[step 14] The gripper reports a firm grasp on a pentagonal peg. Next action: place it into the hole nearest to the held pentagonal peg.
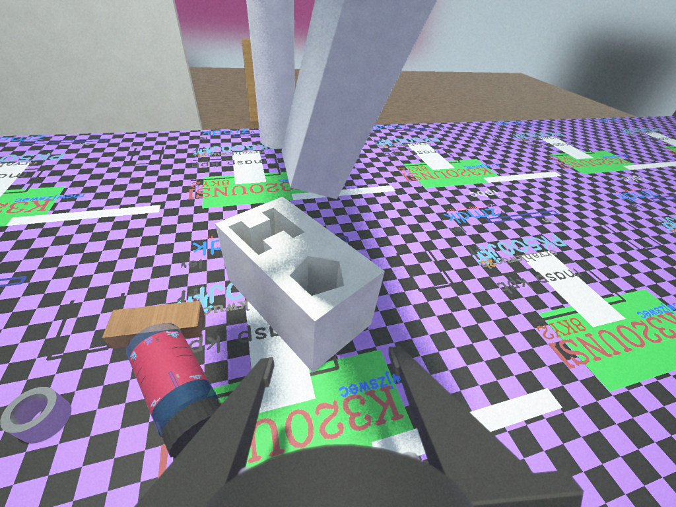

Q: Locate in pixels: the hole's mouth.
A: (318, 273)
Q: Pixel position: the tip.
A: (316, 171)
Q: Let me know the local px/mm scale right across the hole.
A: 1.4
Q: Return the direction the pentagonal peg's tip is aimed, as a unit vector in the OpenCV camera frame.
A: [-0.31, 0.48, 0.82]
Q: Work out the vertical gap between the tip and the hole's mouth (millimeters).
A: 79.8 mm
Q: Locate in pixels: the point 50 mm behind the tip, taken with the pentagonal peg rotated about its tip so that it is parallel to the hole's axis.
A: (319, 58)
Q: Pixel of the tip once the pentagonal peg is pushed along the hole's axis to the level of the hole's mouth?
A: (312, 277)
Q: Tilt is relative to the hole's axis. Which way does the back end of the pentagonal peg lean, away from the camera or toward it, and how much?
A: Toward the camera, 17 degrees.
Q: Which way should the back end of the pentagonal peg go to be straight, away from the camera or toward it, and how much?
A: Away from the camera, 17 degrees.
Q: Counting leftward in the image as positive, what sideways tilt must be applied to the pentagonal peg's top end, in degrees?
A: 14°
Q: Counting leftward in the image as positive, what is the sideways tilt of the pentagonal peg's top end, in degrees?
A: -14°
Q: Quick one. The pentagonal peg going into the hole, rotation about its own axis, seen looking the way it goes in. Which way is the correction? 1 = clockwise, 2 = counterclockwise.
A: 2
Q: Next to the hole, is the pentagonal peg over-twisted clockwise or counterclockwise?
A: clockwise
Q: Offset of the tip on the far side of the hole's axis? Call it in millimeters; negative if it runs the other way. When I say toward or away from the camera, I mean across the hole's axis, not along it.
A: -3.8
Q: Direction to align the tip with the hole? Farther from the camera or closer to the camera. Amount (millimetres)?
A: farther, 3.8 mm
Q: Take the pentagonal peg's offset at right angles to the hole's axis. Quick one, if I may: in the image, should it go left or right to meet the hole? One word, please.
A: right
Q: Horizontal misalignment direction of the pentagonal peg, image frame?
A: left
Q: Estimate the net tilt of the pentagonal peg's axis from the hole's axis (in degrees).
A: 22°
